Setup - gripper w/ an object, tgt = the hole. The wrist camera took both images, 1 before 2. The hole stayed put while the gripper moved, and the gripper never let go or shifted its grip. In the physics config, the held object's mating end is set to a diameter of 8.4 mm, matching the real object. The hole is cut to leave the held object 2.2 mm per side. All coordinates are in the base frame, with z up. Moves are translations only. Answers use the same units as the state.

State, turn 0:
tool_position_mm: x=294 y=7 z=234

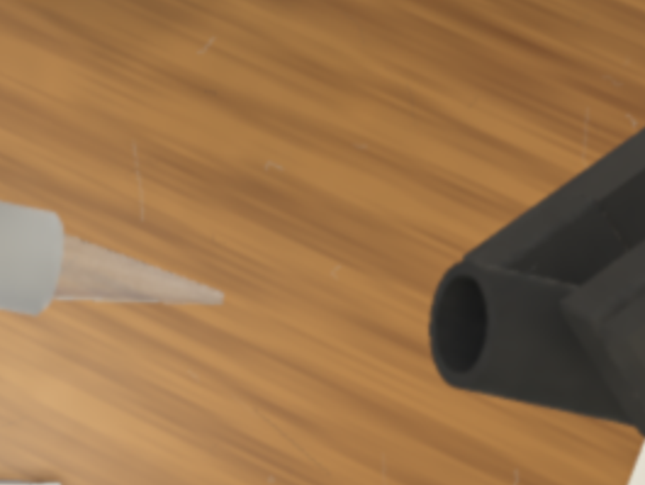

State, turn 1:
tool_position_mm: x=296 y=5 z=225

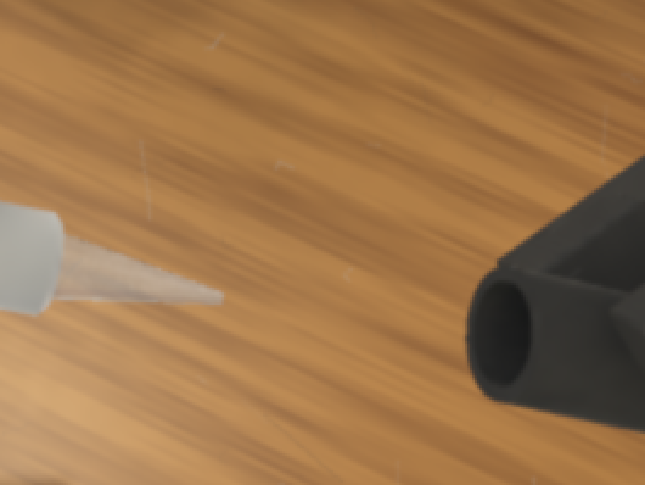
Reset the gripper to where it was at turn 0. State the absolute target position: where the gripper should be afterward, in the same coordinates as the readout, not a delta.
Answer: x=294 y=7 z=234
